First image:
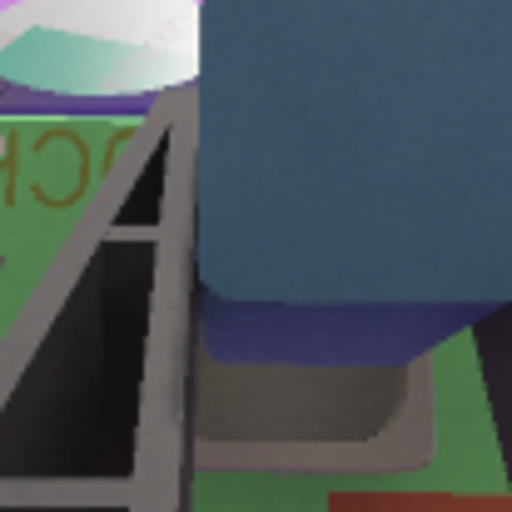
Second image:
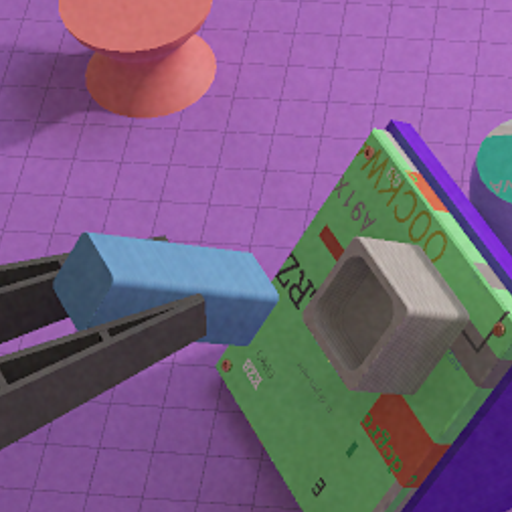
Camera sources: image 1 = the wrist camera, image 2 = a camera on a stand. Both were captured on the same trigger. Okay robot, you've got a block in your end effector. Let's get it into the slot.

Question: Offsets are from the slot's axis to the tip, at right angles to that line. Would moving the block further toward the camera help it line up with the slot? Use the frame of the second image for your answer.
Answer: No
